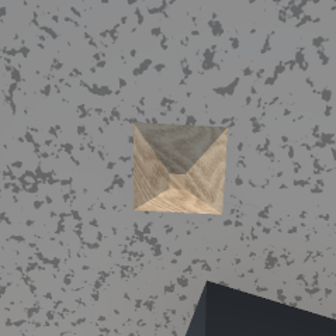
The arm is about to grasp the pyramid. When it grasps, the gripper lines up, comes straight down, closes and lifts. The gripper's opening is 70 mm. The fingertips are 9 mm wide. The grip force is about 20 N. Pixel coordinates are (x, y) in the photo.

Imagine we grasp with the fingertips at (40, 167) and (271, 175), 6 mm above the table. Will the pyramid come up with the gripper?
No
